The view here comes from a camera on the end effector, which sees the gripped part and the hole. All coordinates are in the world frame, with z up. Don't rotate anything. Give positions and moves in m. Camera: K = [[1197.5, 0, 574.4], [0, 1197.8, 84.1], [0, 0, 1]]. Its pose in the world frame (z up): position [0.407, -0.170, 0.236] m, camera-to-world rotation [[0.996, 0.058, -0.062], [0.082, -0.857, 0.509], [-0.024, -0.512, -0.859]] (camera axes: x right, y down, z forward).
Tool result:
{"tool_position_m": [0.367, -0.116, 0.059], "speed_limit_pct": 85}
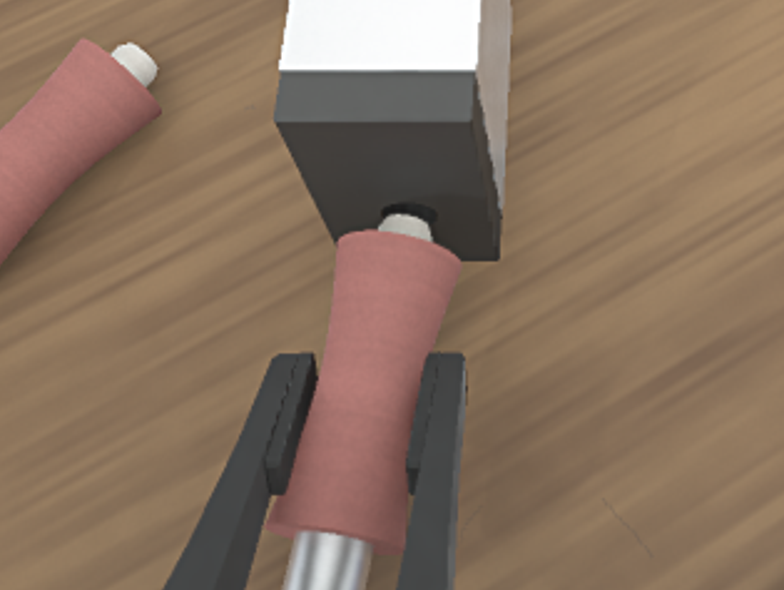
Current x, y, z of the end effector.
[0.367, -0.116, 0.059]
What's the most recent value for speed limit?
85%
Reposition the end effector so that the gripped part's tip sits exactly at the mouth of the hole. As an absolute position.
[0.366, -0.113, 0.055]
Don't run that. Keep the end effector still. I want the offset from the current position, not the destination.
[0.000, 0.000, 0.000]
